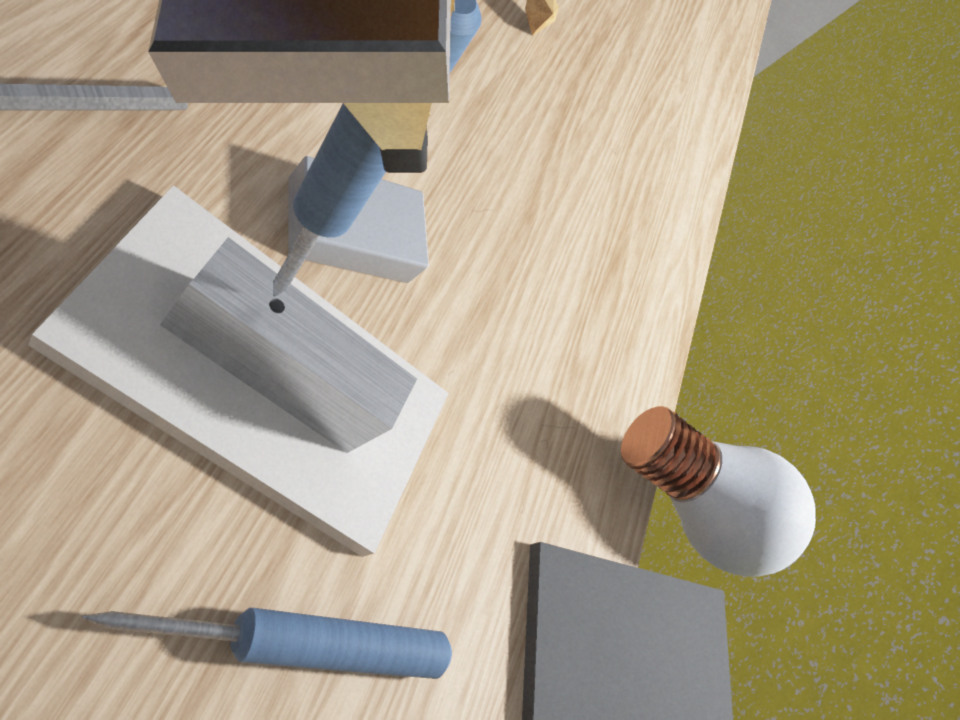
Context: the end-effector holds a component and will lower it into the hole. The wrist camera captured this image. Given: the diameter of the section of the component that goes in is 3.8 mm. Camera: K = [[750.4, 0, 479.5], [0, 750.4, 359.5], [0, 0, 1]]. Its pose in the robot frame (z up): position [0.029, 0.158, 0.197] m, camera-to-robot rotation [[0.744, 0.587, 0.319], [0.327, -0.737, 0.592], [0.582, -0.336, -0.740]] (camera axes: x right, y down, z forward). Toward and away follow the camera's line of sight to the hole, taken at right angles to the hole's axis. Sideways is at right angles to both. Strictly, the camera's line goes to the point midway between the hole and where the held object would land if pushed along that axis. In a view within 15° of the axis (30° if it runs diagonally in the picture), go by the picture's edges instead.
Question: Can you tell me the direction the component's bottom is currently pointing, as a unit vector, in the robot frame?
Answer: [0.12, 0.00, -0.99]
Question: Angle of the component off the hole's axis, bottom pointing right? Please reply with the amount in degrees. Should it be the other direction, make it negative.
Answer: 7
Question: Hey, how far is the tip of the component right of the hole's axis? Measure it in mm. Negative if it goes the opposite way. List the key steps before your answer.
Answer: Bottom at [274, 295], hole at [277, 305]
Gap along the axis ≈ 4.6 mm
Pushed straight in, it lands at [267, 302]
Its miss has a component of 9.1 px left
Scale that way ≈ 4.13 px/mm
Offset = 9.1 / 4.13 = 2.2 mm
=> -2.2
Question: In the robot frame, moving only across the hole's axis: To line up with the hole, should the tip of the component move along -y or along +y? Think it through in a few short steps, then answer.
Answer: Move right ≈ 2.2 mm, along [0.99, -0.12, 0.00]
Move farther from the camera ≈ 1.3 mm, along [0.12, 0.99, 0.00]
y: 2.2 × -0.12 + 1.3 × 0.99 = 1.0 mm
=> +y
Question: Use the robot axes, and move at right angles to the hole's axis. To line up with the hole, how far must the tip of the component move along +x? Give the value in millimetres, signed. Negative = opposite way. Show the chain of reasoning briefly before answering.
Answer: Move right ≈ 2.2 mm, along [0.99, -0.12, 0.00]
Move farther from the camera ≈ 1.3 mm, along [0.12, 0.99, 0.00]
x: 2.2 × 0.99 + 1.3 × 0.12 = 2.3 mm
=> 2.3
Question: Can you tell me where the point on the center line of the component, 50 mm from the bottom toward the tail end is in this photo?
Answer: [345, 172]
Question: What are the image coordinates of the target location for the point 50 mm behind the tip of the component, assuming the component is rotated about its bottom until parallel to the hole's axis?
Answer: [371, 193]
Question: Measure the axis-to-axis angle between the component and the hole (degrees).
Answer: 7°
